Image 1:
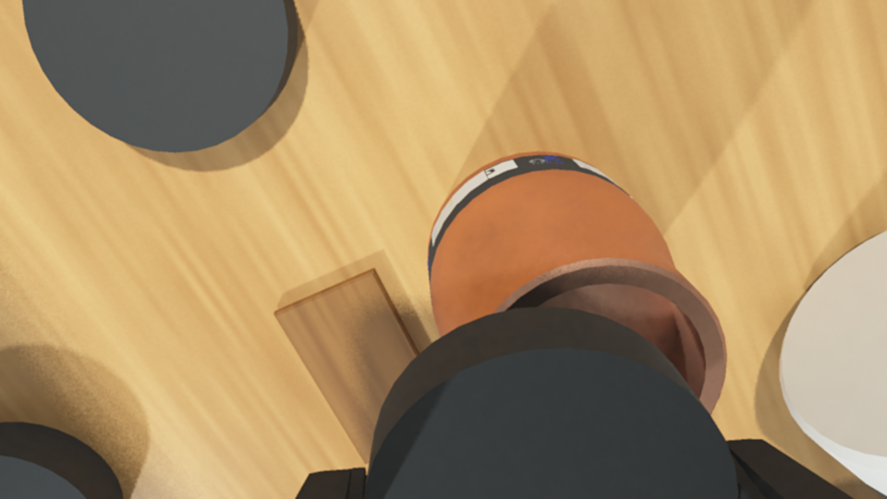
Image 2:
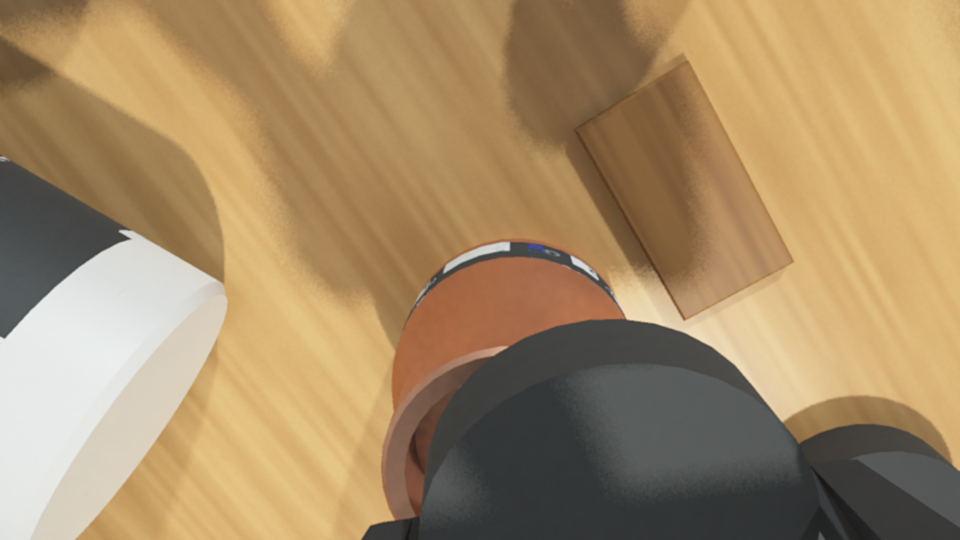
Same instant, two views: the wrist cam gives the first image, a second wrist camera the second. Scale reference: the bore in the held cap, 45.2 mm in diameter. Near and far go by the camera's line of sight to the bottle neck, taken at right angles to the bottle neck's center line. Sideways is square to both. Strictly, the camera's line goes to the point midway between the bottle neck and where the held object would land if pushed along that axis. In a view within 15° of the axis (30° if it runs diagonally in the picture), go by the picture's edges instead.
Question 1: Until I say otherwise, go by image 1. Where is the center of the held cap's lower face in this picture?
(535, 456)
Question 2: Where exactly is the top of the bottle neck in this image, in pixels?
(597, 383)
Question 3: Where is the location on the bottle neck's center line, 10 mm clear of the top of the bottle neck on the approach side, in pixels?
(616, 420)
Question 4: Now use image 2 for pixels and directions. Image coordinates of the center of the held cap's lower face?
(600, 479)
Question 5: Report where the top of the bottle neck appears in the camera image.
(517, 477)
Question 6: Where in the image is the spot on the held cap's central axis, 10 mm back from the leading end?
(613, 526)
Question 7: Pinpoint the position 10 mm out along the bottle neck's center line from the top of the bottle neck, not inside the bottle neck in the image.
(517, 515)
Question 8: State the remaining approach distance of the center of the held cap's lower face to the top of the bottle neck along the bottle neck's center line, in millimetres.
11.2 mm
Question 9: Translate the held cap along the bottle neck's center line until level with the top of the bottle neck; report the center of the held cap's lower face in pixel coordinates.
(591, 440)
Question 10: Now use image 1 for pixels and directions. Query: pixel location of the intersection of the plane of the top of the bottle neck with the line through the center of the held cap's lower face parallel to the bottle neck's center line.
(522, 413)
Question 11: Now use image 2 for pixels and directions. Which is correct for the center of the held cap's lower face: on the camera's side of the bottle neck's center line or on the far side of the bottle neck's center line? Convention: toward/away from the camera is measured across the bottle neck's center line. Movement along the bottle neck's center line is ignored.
camera's side
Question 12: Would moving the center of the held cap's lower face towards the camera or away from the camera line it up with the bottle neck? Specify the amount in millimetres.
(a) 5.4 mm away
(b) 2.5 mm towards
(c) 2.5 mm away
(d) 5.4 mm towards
a
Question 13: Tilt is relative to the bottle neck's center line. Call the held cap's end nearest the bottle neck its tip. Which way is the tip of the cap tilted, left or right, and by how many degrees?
Left, 3 degrees
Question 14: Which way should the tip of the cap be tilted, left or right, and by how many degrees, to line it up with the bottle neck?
Right, 3 degrees
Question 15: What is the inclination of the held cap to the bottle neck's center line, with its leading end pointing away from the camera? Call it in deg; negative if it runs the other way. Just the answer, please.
-4
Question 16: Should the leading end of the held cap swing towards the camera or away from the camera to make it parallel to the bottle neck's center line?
away
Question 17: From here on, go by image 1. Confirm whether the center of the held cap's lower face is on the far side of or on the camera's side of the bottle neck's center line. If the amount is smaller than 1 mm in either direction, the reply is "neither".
neither
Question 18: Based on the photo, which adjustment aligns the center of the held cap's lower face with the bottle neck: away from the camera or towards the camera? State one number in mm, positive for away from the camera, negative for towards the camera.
-0.3
